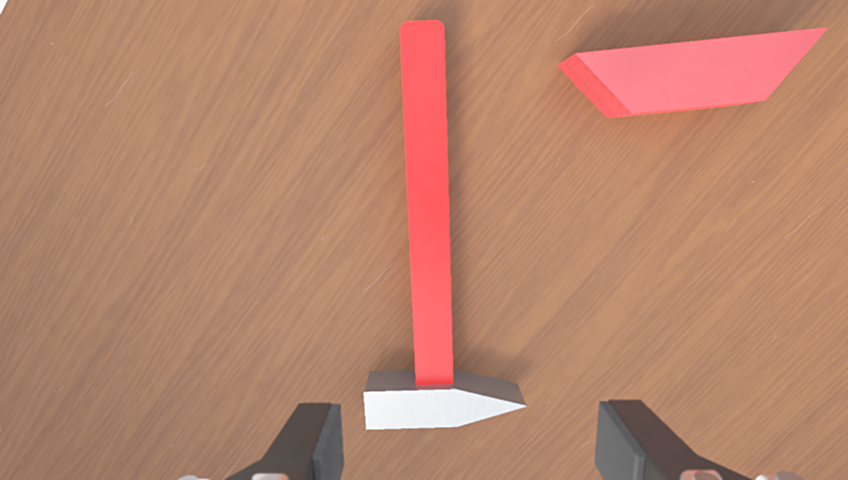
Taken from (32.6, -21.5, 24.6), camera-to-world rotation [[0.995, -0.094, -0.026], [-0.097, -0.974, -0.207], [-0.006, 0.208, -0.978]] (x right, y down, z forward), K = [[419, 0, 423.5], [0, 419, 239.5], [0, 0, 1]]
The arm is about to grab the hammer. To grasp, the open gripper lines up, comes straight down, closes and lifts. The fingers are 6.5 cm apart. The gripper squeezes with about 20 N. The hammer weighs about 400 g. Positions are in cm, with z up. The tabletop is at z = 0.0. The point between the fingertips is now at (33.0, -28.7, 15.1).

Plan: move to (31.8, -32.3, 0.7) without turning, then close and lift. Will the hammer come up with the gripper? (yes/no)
yes

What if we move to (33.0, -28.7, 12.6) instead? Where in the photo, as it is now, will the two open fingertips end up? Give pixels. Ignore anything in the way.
(358, 381) and (564, 379)
